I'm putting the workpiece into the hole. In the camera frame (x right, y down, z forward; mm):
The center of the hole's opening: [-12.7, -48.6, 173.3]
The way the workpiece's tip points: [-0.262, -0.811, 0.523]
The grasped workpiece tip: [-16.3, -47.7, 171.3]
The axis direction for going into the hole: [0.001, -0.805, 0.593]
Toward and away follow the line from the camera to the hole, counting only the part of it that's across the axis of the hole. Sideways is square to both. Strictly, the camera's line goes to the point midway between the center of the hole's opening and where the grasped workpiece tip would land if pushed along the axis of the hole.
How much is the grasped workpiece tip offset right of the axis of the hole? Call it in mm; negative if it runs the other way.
-4
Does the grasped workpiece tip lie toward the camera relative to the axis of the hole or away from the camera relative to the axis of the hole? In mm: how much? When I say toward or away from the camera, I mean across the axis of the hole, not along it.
1 mm toward
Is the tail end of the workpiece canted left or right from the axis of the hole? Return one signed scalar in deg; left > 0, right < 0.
-16
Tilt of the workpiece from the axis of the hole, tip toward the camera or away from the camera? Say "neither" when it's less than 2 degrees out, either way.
neither
